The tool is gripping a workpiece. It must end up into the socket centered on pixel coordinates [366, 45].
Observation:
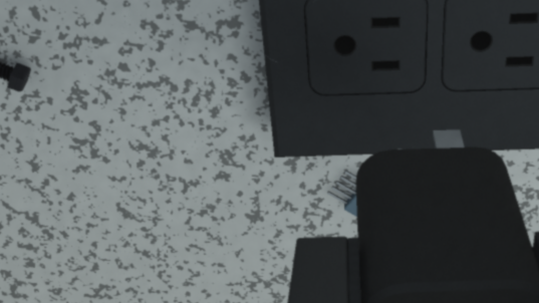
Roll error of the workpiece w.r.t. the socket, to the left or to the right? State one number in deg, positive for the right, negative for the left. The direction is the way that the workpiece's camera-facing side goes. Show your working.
Across its leading end, its midline runs from [389, 156] to [457, 154]
Matched to the socket, that would run from [389, 156] to [457, 154]
So it's rolled about 0°
Answer: 0
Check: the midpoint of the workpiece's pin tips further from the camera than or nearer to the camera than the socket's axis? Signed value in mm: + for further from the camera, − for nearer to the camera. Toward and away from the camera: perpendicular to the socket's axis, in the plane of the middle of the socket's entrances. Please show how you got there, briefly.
Leading end at [423, 155], socket at [366, 45]
Gap along the axis ≈ 38.1 mm
Pushed straight in, it lands at [411, 81]
Its miss has a component of 41.8 px further from the camera
Scale that way ≈ 3.28 px/mm
Offset = 41.8 / 3.28 = 12.7 mm
Answer: 12.7
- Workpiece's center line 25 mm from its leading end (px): [434, 218]
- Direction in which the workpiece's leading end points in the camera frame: [-0.03, -0.58, 0.82]
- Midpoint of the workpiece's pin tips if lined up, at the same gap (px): [372, 115]
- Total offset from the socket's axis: 16.9 mm
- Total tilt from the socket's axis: 0°
